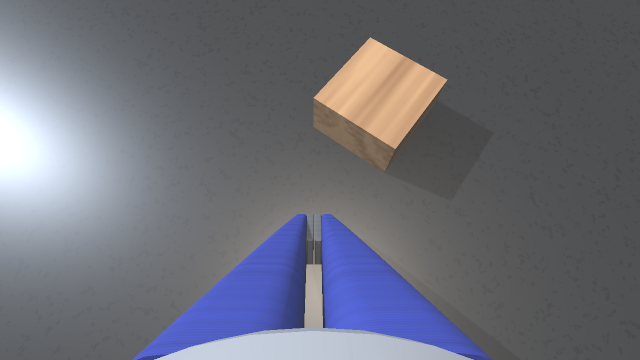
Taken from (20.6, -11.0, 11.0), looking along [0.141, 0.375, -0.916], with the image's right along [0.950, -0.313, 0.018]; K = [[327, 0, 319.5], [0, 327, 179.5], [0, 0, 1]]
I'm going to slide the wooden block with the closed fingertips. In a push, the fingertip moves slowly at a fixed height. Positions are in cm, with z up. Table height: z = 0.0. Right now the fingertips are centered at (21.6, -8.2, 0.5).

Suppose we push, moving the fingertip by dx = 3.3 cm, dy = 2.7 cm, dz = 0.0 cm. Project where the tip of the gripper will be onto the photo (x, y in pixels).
(375, 132)

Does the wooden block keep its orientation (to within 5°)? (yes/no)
no
